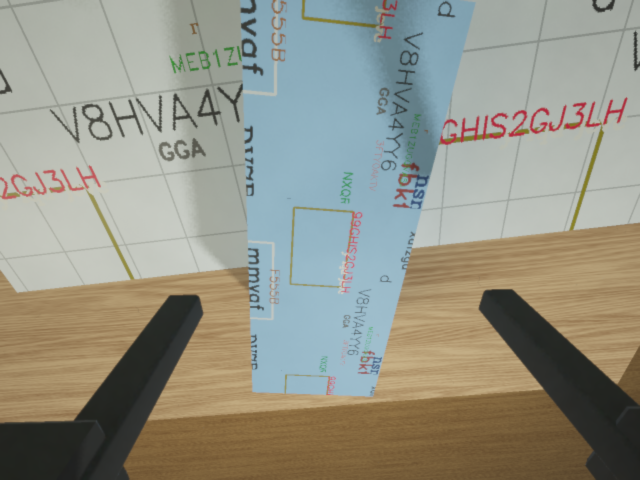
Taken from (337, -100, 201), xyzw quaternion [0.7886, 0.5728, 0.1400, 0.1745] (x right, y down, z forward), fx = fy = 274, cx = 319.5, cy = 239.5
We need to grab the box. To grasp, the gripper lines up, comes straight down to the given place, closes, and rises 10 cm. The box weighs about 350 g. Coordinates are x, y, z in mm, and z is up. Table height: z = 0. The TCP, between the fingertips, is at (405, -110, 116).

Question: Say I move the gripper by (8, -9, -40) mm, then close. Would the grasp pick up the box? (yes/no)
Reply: yes

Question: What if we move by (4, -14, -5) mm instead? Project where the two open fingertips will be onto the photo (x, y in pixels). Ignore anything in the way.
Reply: (181, 312) and (440, 307)

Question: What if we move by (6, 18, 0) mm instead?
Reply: (251, 304) and (526, 299)
